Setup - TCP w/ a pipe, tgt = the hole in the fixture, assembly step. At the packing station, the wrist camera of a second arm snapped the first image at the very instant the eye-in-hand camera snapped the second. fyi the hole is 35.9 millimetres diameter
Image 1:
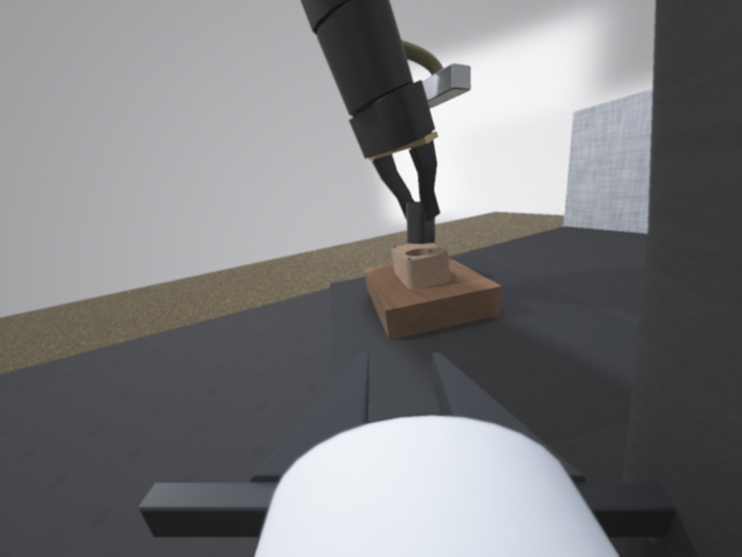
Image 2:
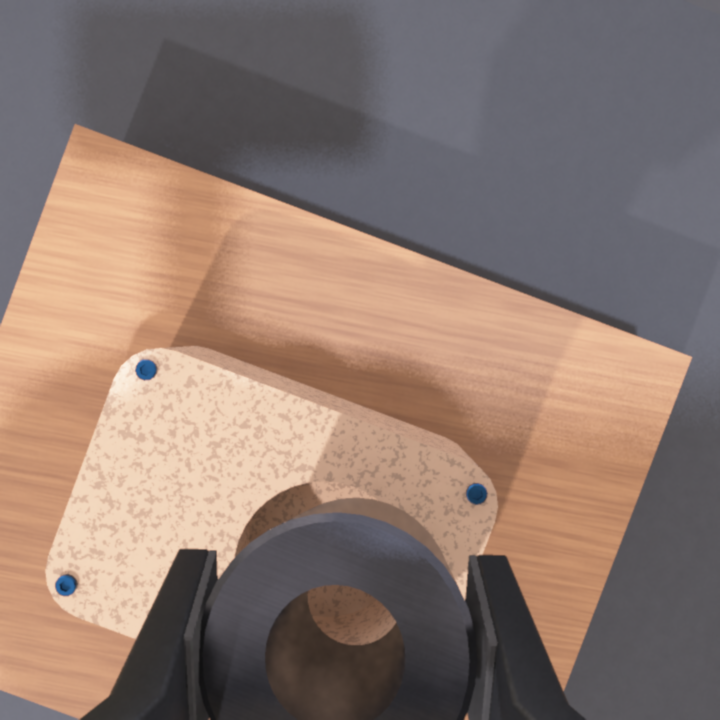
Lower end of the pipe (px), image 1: (420, 242)
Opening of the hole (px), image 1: (419, 252)
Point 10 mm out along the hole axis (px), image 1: (418, 244)
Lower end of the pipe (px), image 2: (355, 595)
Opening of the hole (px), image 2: (323, 570)
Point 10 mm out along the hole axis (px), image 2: (321, 585)
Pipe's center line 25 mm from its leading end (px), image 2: (347, 620)
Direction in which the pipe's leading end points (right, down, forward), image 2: [0.05, 0.13, 0.99]
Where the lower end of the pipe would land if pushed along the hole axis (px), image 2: (355, 574)
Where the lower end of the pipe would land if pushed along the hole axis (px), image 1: (421, 252)
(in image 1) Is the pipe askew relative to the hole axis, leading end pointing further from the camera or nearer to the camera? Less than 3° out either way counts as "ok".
Nearer
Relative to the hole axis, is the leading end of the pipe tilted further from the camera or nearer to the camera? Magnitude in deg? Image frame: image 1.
8° nearer
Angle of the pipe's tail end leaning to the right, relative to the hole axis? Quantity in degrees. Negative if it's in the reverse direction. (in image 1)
5
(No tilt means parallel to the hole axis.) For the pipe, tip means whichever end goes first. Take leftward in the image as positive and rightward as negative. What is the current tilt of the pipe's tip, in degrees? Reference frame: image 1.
5°
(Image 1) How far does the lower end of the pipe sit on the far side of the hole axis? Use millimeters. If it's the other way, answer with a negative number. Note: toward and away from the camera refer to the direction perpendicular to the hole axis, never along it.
-5.5
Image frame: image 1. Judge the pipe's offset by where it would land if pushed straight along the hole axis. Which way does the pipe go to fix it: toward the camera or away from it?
Away from the camera, 5.5 mm.
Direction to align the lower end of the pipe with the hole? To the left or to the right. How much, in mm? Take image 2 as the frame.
6.5 mm left
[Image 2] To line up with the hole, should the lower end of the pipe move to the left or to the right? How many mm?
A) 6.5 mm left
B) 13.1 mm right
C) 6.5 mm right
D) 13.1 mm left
A
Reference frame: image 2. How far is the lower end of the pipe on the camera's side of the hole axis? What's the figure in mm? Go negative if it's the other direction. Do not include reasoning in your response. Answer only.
-0.4
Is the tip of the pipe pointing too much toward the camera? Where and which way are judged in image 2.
No
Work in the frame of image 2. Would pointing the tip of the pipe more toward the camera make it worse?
No
